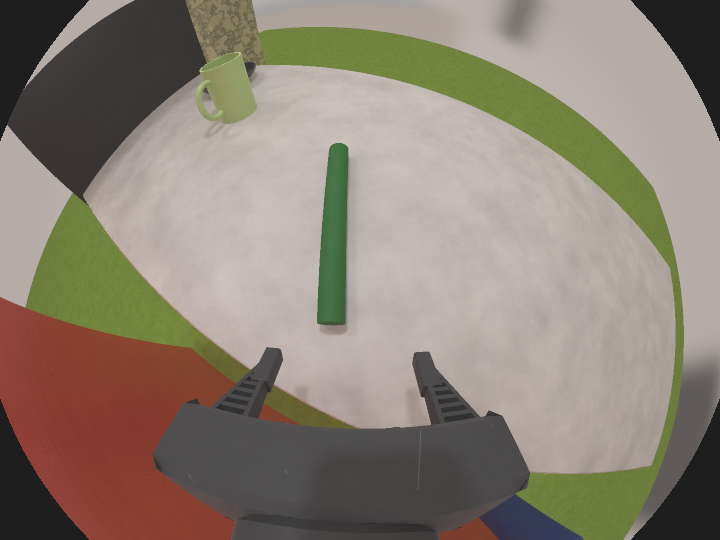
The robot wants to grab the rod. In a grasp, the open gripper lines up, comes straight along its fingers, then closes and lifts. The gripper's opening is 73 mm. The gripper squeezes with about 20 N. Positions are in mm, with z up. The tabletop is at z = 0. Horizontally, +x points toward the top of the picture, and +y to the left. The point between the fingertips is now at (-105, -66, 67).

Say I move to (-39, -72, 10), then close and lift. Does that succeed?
Yes

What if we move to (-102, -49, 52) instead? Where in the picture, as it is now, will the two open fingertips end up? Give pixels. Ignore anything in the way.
(263, 346) and (378, 353)

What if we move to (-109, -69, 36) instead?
(299, 360) and (406, 362)

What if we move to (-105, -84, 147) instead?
(254, 357) and (538, 349)

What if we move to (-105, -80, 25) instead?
(318, 355) and (418, 356)
